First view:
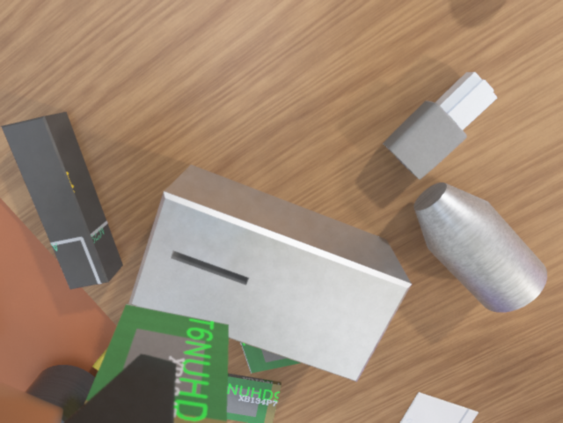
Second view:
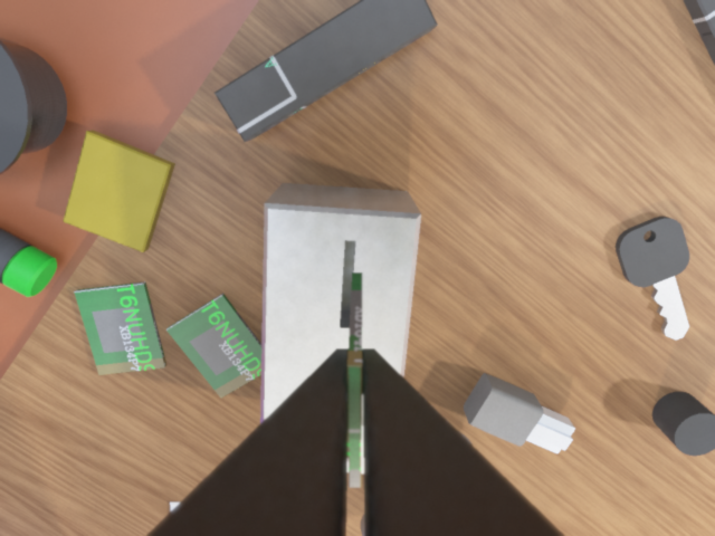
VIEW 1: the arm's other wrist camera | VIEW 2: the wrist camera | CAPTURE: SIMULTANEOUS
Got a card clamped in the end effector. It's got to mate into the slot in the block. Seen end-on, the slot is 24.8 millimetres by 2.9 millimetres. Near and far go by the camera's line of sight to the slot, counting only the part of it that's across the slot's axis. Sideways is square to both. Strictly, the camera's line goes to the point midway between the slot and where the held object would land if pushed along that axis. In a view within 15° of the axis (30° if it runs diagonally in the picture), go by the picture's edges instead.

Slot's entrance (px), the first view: (210, 268)
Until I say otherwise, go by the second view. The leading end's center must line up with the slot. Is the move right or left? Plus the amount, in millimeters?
Left, 2.5 mm
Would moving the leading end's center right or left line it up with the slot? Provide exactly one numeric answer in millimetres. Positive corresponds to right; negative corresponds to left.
-2.5
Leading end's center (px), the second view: (357, 324)
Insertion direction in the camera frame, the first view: [0.02, -0.33, 0.95]
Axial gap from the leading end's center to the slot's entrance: 32.0 mm
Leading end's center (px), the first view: (177, 317)
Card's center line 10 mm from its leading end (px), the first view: (171, 345)
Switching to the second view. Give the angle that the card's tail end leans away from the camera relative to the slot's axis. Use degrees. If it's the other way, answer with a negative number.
7.5
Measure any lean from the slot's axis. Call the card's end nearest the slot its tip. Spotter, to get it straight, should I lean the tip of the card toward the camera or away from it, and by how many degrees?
Away from the camera, 7.5°
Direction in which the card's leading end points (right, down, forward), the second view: [0.02, -0.42, 0.91]
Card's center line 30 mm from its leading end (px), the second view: (355, 422)
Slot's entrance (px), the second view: (347, 285)
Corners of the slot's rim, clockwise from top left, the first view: (173, 250), (249, 277), (246, 285), (170, 258)
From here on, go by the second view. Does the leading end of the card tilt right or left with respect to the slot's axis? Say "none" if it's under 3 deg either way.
none
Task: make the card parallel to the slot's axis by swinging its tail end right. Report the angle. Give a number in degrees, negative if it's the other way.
0.8
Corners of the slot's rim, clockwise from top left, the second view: (344, 240), (355, 240), (349, 328), (339, 327)
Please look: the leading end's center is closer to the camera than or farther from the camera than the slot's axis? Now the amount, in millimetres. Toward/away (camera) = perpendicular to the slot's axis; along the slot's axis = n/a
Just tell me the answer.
Closer, 2.6 mm
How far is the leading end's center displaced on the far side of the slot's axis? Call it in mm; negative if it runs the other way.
-2.6
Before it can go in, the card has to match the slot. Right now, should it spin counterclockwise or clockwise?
clockwise
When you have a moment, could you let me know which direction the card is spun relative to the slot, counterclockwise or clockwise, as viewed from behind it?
Counterclockwise
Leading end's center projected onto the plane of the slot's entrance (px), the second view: (356, 276)
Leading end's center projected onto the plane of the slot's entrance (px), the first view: (204, 258)
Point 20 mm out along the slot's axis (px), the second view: (346, 313)
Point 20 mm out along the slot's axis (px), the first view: (196, 302)
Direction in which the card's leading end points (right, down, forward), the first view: [-0.10, -0.38, 0.92]
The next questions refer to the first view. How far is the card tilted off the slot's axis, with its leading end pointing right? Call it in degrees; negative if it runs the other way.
-7.5
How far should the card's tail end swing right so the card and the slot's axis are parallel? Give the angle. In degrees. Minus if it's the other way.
-7.5
